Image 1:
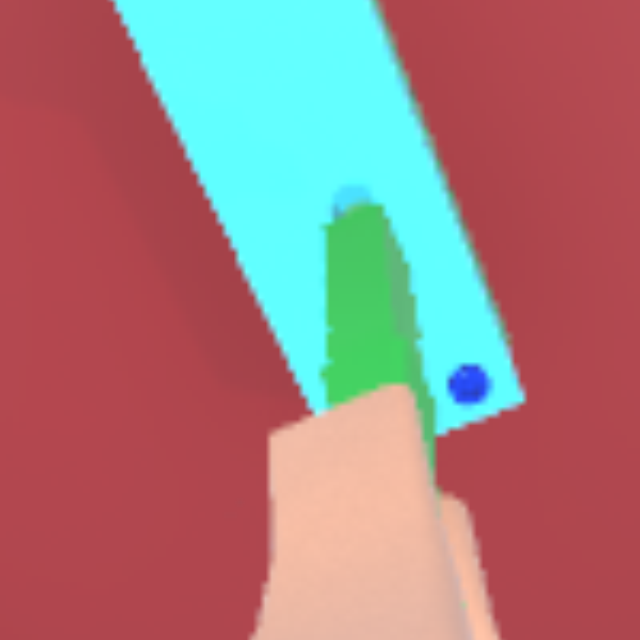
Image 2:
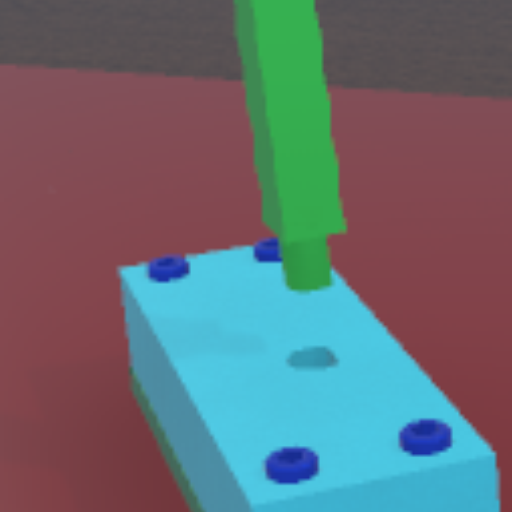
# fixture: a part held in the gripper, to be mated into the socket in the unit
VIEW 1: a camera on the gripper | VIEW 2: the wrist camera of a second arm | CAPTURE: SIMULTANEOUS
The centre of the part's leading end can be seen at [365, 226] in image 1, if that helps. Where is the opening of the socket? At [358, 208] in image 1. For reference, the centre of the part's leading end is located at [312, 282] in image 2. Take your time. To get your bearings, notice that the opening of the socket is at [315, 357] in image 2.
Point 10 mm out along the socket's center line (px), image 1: [364, 245]
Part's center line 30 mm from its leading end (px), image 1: [375, 347]
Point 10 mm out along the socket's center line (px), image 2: [307, 274]
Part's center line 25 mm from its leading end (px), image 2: [282, 66]
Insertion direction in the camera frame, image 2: [0.07, 0.94, 0.33]
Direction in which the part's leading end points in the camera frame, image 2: [0.11, 0.95, 0.30]
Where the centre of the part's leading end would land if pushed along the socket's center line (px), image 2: [318, 352]
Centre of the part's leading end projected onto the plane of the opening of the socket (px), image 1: [359, 195]
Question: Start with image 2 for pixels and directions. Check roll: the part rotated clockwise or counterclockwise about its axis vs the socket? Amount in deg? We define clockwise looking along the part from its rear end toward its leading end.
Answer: Hard to tell from this view: somewhere between 15° clockwise and 16° counterclockwise. I'd look again from closer, or from another side.
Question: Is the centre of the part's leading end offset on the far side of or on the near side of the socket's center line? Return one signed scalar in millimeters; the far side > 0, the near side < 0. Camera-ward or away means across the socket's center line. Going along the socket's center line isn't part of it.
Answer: 1.6
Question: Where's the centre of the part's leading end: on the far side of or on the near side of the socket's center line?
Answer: Far side
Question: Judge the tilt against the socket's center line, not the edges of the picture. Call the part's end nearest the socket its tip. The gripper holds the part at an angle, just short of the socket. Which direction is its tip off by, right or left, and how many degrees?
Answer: Right, 2 degrees
